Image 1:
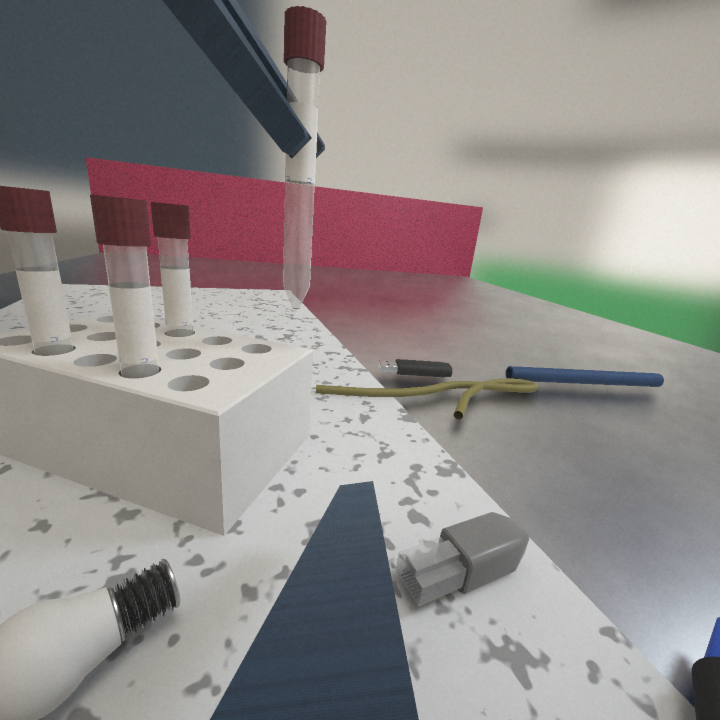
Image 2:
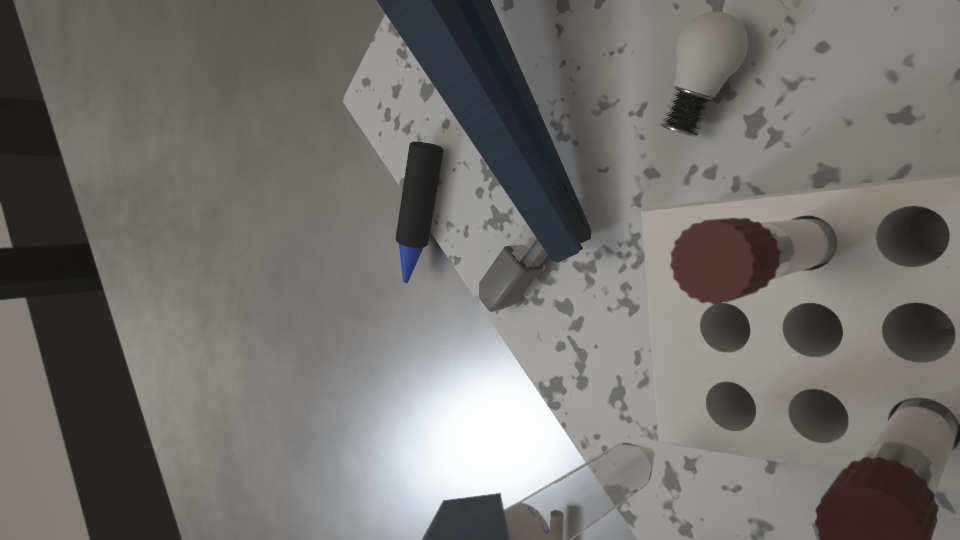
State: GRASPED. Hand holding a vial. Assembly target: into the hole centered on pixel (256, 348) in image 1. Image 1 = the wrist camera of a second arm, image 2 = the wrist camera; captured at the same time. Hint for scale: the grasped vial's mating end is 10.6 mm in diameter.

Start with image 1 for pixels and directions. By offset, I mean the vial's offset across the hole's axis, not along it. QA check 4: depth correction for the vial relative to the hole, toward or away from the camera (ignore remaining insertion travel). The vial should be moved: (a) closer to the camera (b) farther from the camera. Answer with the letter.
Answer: a
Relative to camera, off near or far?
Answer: Far
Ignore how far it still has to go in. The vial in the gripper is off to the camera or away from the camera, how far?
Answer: Away from the camera, 0.7 mm.
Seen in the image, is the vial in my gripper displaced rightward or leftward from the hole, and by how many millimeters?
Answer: Rightward, 15.3 mm
